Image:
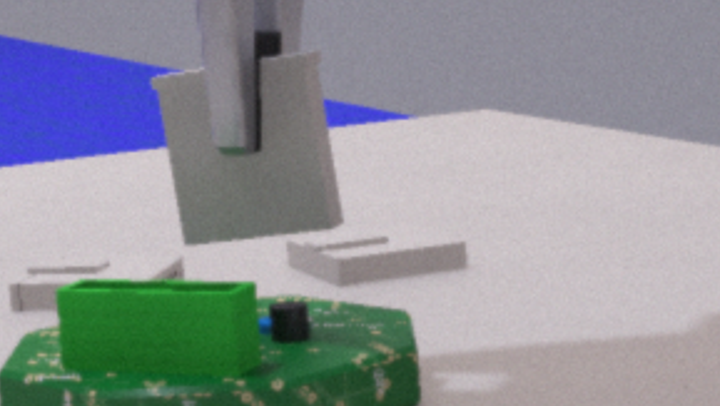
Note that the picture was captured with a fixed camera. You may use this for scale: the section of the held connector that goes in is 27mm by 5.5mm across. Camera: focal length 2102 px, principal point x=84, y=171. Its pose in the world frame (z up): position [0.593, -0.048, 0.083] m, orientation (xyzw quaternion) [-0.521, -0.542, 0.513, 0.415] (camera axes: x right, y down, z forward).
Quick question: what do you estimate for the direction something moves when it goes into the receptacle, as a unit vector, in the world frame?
[0.00, 0.00, -1.00]
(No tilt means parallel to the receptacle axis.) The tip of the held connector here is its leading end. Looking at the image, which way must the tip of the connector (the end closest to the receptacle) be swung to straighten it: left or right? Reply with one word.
left
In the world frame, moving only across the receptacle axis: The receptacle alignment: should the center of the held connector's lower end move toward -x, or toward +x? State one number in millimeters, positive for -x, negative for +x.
-29
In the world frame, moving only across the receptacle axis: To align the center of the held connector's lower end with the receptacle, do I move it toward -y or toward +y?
-y
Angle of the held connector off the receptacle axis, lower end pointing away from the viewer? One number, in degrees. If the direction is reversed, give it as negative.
-3
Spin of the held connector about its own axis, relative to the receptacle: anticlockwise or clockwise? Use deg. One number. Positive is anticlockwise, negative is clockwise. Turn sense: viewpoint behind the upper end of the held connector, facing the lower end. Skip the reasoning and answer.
0
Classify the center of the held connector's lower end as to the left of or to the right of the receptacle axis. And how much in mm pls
18 mm right
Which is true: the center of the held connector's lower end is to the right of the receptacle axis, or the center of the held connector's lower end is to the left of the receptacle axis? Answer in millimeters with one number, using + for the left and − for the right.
-18
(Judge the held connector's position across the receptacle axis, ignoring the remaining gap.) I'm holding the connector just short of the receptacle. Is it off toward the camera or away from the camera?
It's off away from the camera.
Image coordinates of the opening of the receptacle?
x=154, y=286
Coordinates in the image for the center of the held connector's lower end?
x=263, y=235
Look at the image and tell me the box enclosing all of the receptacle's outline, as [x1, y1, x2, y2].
[66, 280, 245, 291]
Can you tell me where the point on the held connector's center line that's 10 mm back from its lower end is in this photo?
x=253, y=176
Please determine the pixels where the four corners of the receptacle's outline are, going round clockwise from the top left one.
x=66, y=288, x=85, y=280, x=245, y=283, x=227, y=291
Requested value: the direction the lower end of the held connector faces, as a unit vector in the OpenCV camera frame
[0.17, 0.98, 0.07]
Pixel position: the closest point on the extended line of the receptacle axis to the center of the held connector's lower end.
x=153, y=274
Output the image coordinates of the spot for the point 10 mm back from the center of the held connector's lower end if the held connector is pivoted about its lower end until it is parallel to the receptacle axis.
x=258, y=176
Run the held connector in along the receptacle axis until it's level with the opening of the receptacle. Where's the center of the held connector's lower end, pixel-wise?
x=264, y=246
